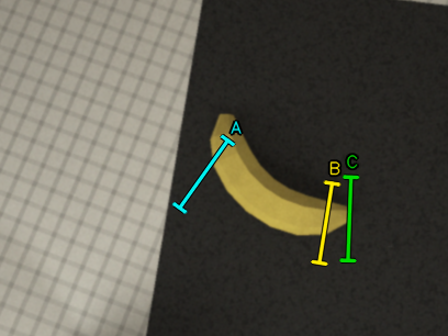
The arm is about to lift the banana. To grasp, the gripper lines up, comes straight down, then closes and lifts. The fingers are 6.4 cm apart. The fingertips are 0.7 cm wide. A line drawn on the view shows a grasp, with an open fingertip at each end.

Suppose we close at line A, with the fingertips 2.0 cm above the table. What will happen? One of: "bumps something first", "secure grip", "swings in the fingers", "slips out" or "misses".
bumps something first
